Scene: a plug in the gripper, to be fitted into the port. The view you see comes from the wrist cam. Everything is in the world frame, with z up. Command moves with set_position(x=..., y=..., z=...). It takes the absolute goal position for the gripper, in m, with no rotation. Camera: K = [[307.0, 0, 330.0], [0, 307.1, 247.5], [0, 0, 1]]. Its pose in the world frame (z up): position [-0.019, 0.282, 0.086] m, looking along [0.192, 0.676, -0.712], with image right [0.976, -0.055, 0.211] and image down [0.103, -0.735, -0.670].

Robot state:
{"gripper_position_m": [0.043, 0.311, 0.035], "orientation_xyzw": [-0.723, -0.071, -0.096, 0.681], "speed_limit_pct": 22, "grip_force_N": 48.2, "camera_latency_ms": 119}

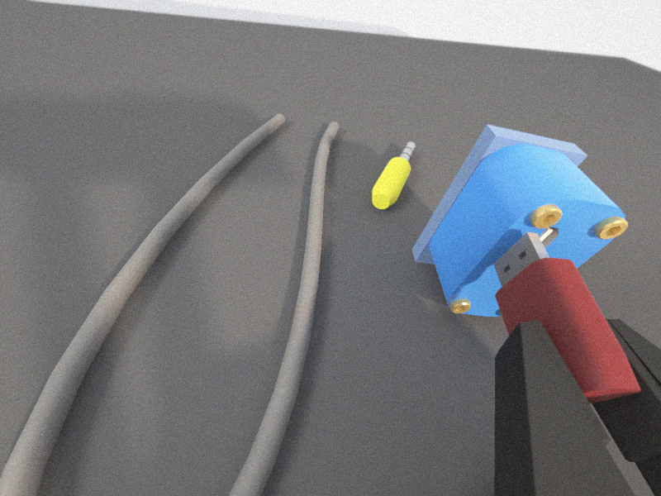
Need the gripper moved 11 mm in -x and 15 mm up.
set_position(x=0.032, y=0.311, z=0.050)

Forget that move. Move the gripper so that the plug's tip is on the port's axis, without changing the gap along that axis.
set_position(x=0.050, y=0.311, z=0.035)

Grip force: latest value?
48.2 N
